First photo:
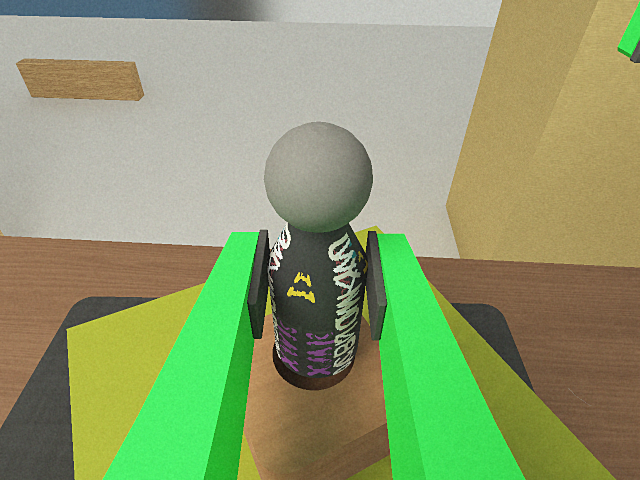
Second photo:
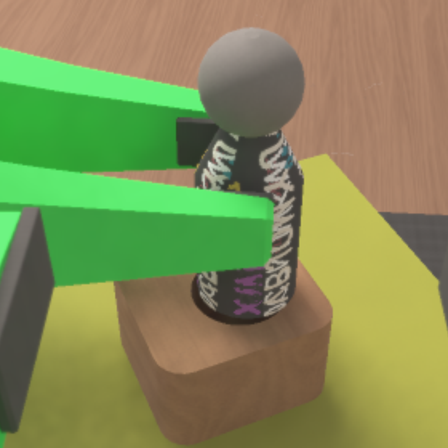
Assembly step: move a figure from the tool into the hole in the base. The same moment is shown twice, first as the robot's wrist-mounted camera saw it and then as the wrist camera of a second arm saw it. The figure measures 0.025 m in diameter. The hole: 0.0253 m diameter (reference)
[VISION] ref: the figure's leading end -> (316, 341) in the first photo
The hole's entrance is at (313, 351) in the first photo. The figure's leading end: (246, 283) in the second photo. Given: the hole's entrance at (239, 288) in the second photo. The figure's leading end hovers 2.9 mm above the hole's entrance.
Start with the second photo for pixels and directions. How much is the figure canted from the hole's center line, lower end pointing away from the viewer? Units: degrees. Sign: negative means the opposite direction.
0

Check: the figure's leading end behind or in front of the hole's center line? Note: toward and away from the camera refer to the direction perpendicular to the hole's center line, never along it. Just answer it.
in front

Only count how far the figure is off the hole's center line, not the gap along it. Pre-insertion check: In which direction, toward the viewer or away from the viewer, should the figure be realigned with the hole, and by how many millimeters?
Away from the viewer, 0.9 mm

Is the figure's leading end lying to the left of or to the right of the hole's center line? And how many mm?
1.8 mm right

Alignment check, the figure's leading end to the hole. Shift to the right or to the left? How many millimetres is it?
1.8 mm left
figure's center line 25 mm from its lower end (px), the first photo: (317, 286)
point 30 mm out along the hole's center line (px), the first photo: (314, 286)
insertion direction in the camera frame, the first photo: [0.00, 0.74, 0.67]
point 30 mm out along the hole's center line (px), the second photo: (241, 198)
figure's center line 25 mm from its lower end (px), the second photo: (248, 208)
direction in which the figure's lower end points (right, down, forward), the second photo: [-0.01, 0.75, 0.66]
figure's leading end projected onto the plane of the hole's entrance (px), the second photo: (246, 291)
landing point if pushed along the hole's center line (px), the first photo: (316, 346)

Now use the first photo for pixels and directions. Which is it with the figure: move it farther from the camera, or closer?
Move it closer to the camera, 1.8 mm.

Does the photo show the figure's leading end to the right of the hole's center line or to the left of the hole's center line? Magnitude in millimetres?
0.9 mm right
